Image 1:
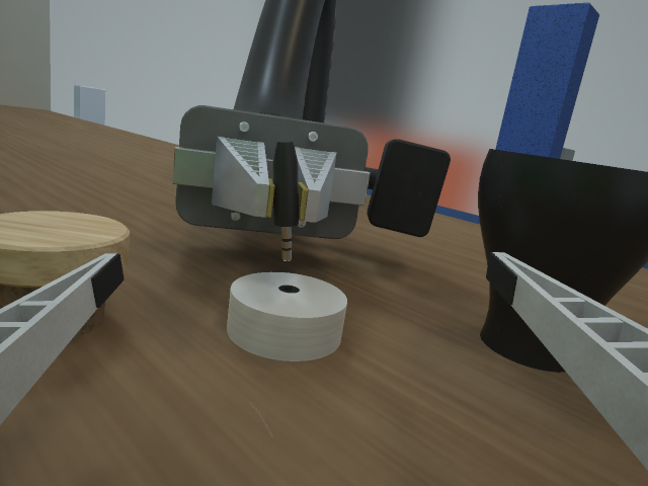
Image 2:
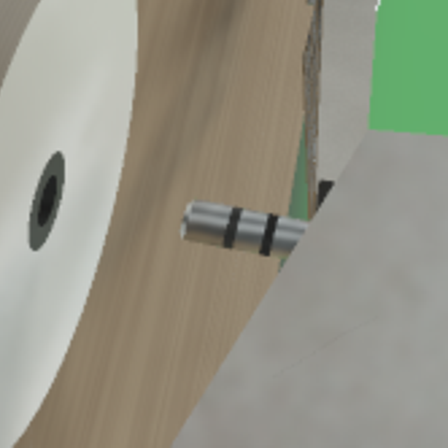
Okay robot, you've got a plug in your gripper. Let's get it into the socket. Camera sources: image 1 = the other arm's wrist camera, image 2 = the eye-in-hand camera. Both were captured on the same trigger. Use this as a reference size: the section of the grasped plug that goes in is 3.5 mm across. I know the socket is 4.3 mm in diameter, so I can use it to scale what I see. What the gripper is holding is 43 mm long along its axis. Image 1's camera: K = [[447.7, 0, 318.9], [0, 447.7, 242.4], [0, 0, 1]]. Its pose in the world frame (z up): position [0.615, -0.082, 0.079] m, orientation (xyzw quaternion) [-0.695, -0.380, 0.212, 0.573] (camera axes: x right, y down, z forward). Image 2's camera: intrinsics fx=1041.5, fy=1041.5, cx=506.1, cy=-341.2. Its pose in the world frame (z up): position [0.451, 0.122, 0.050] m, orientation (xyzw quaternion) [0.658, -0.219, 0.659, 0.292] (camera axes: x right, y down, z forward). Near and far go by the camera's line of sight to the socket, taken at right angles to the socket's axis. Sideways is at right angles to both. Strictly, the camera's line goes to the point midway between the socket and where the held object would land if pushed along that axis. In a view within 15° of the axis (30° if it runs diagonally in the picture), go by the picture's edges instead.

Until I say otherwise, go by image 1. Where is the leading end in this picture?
[286, 260]
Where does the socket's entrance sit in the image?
[289, 289]
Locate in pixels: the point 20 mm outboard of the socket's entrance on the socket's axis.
[295, 239]
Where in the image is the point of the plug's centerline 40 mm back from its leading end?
[285, 151]
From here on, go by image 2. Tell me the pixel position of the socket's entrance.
[47, 200]
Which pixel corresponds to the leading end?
[184, 218]
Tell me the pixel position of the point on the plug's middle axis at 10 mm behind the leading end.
[287, 238]
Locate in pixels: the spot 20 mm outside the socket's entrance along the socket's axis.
[264, 216]
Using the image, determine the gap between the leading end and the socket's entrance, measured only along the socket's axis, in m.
0.012 m
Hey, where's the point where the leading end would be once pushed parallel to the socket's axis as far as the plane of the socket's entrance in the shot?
[55, 208]
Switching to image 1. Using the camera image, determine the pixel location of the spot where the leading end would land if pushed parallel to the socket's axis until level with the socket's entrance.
[283, 290]
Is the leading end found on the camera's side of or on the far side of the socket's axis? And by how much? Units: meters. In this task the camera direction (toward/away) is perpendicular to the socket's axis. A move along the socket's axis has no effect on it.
camera's side, 0.002 m
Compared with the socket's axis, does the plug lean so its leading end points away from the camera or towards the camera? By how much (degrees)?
away, 0.6 degrees
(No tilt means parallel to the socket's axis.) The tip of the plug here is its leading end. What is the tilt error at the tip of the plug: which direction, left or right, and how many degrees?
Right, 7.9°
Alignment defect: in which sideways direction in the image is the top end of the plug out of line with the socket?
Left
